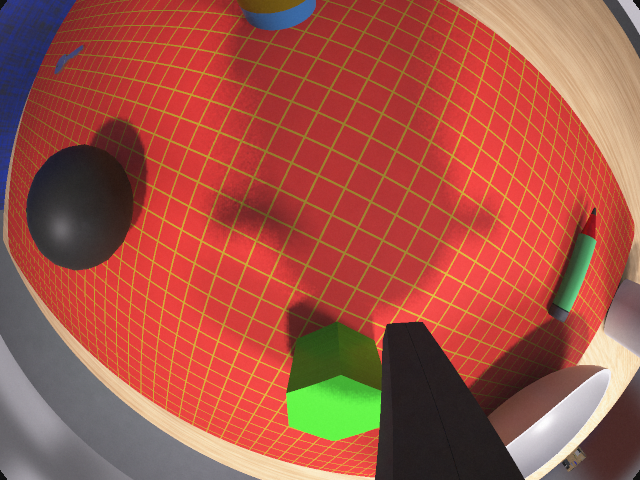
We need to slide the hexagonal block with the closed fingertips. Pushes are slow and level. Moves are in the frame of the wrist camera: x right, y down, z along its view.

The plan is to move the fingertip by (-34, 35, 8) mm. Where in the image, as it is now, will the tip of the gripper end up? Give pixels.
(313, 396)

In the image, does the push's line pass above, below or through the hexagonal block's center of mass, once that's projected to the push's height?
Above it

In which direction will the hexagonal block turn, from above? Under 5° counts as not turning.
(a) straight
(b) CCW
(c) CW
b
